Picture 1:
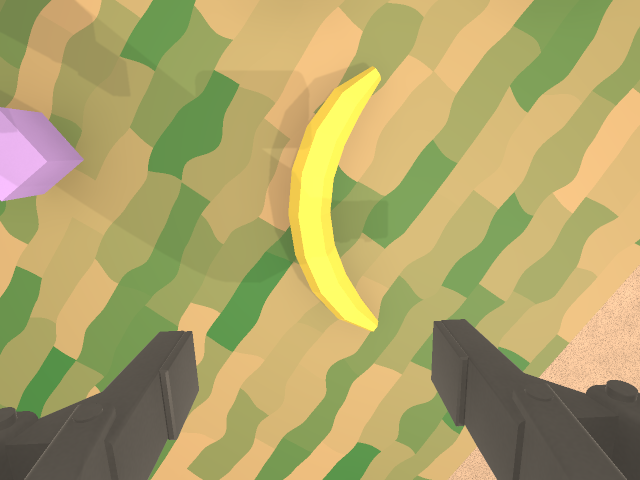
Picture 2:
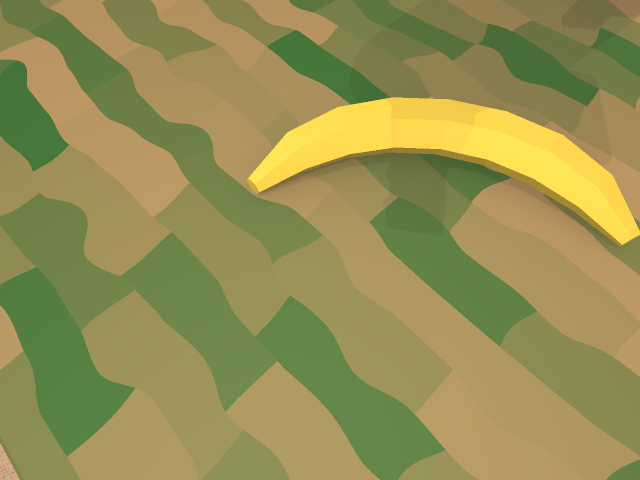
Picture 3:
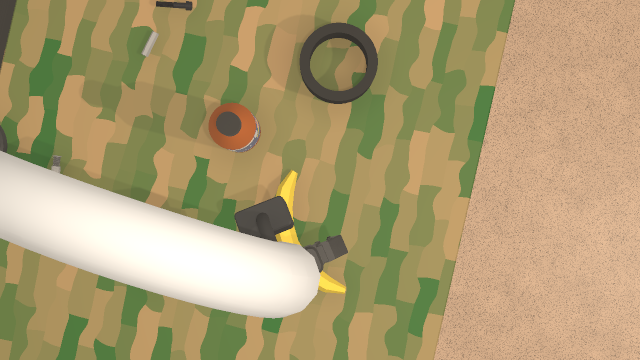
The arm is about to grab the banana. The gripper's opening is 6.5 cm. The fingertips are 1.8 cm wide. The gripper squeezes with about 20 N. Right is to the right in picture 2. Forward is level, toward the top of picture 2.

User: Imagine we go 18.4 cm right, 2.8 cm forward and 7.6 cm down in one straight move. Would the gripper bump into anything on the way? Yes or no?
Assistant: Yes
